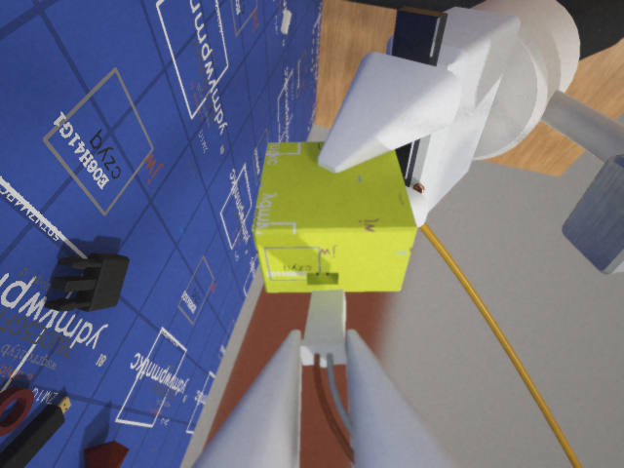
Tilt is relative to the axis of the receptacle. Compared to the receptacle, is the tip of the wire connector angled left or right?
Right.
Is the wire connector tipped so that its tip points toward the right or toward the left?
Its tip points toward the right.
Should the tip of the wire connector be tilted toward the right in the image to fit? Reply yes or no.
no
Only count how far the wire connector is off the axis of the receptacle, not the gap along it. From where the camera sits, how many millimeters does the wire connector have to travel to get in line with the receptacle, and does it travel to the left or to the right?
2 mm, to the left
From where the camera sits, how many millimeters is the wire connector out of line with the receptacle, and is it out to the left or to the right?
2 mm, to the right
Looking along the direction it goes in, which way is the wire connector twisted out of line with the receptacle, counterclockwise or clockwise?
It's twisted 8° counterclockwise out of line.
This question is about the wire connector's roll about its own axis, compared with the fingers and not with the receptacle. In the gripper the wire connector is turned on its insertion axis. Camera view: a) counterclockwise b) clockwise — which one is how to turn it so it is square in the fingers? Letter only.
b
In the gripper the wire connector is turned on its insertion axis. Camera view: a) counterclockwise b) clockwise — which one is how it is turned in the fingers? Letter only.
a
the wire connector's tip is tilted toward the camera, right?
no
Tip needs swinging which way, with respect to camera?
Toward the camera.
